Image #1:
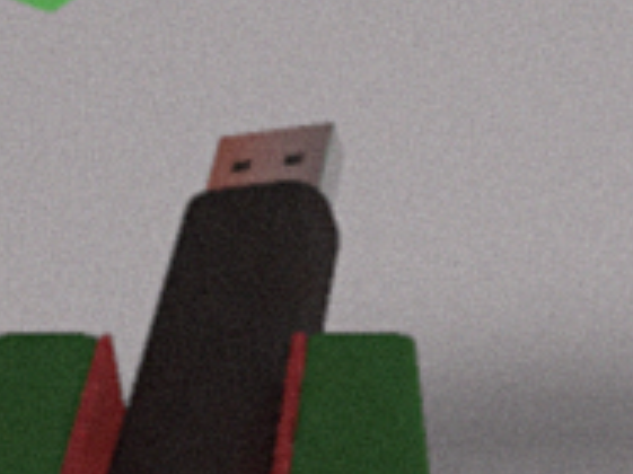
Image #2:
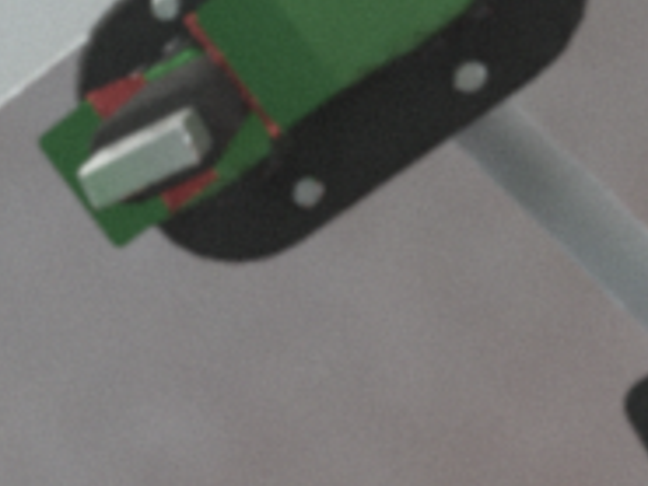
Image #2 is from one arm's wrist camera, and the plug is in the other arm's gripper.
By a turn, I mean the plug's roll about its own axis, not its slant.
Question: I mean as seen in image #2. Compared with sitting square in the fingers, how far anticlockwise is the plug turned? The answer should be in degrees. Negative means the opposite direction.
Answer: -11
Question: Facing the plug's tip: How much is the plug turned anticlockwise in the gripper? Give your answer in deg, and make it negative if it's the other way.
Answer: -11
